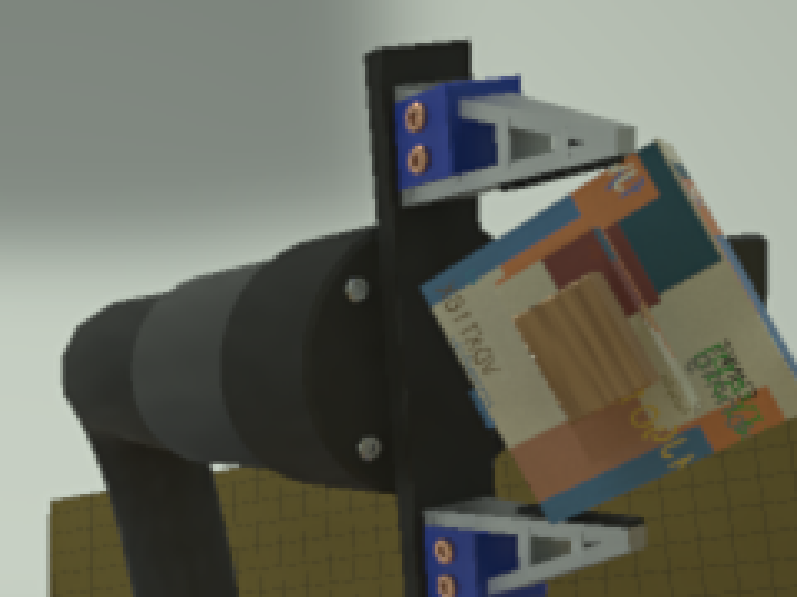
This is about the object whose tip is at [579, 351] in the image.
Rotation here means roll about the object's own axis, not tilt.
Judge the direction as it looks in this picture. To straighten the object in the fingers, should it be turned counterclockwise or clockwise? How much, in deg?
clockwise, 24°
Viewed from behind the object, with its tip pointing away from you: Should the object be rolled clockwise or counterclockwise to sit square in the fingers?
counterclockwise
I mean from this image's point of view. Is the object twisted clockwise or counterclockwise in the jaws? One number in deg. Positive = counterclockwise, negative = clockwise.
24
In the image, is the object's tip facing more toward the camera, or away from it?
toward
